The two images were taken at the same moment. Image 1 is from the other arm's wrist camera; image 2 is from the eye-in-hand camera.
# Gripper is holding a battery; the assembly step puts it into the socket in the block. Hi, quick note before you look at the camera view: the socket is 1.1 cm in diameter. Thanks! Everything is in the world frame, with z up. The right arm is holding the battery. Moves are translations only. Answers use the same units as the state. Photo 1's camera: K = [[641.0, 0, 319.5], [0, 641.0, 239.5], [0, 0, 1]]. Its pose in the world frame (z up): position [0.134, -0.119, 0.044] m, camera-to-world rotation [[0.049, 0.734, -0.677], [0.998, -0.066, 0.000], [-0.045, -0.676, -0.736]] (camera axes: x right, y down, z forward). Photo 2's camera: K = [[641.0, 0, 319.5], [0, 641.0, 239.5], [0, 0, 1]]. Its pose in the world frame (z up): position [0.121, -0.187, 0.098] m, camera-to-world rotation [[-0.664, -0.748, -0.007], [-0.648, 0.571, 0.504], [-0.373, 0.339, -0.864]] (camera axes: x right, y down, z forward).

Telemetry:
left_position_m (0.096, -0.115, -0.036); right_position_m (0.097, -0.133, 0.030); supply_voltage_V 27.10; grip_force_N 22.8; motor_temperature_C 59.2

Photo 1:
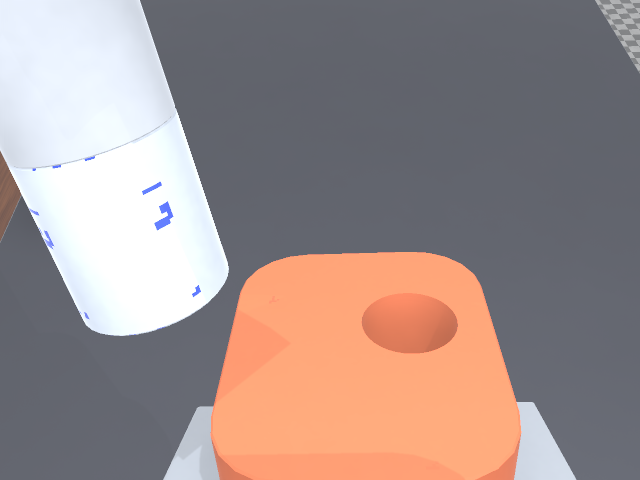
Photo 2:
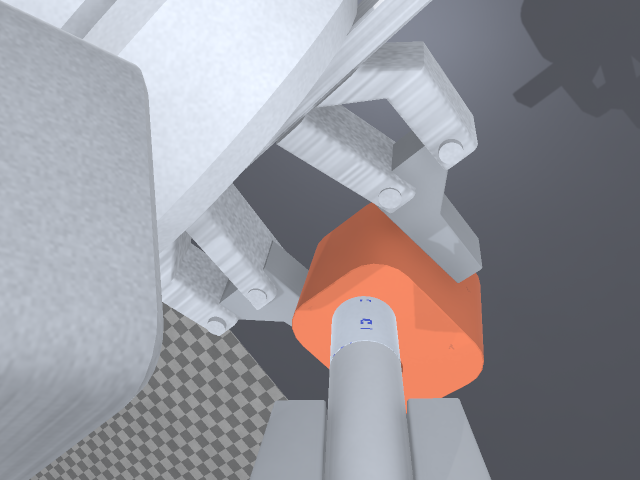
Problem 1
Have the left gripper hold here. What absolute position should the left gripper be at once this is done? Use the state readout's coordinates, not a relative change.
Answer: (0.096, -0.115, -0.036)
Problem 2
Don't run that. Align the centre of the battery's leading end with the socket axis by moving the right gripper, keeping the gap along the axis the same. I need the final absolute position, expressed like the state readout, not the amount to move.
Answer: (0.077, -0.112, 0.024)
